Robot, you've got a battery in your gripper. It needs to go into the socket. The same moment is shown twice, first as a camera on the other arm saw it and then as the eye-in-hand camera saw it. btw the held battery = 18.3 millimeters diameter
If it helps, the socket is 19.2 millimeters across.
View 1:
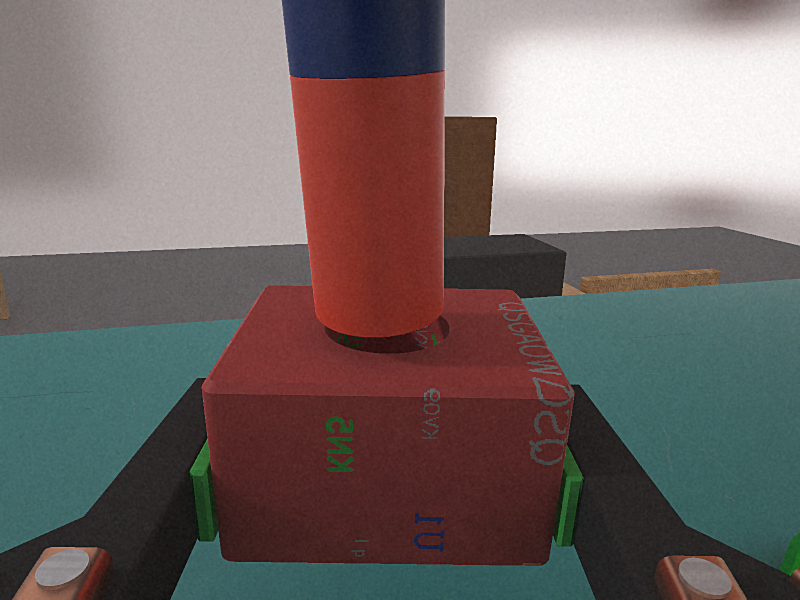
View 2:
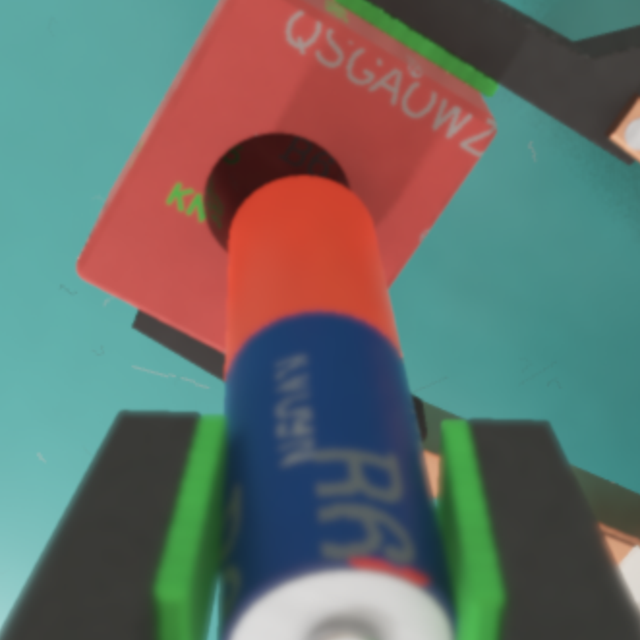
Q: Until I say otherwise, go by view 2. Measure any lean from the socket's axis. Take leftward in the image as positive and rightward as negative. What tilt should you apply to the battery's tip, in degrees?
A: -3.0°
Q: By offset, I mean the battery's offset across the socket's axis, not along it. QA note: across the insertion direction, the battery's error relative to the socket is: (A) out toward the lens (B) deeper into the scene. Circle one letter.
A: B
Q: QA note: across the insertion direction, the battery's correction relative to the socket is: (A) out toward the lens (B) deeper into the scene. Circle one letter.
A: A
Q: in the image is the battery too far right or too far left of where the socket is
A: too far right
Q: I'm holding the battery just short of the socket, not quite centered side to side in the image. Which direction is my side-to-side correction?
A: Leftward.
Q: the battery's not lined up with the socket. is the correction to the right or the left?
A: to the left
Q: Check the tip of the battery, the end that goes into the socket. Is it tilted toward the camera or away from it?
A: Toward the camera
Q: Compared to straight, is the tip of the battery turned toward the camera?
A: Yes
